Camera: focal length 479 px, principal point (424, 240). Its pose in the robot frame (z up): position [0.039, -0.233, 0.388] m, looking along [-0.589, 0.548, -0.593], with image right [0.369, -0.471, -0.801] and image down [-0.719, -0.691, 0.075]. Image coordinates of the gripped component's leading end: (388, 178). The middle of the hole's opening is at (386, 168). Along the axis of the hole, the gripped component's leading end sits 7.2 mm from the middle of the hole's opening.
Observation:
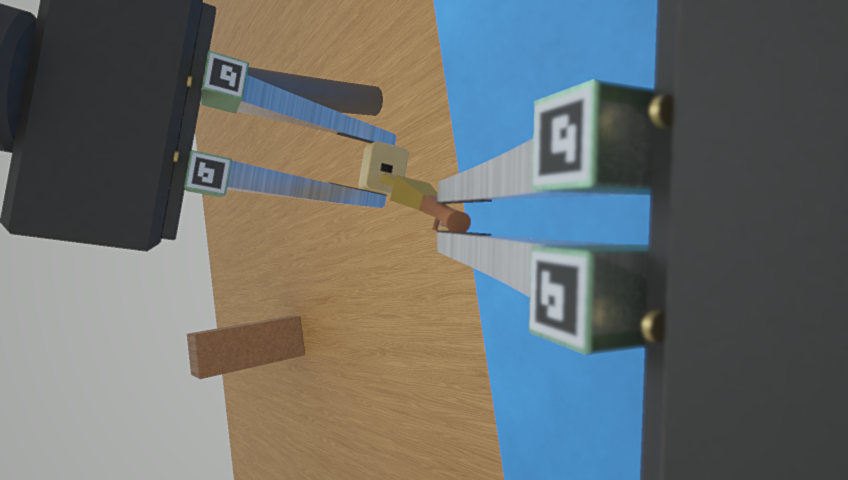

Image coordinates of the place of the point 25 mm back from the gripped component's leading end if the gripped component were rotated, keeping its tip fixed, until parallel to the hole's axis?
(404, 174)
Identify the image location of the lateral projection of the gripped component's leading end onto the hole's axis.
(390, 167)
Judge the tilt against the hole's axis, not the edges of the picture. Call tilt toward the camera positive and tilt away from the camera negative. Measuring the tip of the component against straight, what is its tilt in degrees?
-7°
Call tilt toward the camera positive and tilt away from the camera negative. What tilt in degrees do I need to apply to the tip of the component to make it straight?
+7°
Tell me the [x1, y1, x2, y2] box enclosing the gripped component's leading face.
[381, 172, 395, 183]
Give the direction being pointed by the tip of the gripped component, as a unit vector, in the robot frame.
[-0.46, 0.83, -0.32]
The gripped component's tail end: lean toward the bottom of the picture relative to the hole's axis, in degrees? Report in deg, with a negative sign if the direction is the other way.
11
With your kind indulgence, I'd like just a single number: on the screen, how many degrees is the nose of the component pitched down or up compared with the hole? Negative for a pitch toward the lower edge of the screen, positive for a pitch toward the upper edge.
+11°
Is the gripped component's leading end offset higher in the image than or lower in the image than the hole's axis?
Lower
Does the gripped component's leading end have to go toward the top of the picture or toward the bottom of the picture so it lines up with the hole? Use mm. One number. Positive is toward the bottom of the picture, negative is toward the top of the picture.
-5.2
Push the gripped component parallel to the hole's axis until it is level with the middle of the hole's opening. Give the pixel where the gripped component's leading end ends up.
(384, 179)
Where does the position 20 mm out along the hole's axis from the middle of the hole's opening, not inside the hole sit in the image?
(399, 164)
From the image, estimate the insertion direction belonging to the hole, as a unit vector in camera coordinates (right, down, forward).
[-0.38, -0.05, 0.93]
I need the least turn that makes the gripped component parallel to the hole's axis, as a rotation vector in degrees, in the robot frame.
[1, 5, 12]
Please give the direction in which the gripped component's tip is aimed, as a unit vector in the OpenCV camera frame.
[-0.31, -0.27, 0.91]
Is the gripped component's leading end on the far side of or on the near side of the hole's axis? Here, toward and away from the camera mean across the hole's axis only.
Near side
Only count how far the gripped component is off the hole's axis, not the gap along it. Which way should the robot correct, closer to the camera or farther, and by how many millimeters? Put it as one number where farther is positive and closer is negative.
+2.8 mm
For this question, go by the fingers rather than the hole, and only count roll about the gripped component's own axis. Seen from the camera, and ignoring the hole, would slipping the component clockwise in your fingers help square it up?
No
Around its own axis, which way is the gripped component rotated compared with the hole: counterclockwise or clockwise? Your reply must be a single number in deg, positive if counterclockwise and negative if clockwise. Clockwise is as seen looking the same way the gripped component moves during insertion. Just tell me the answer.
-1
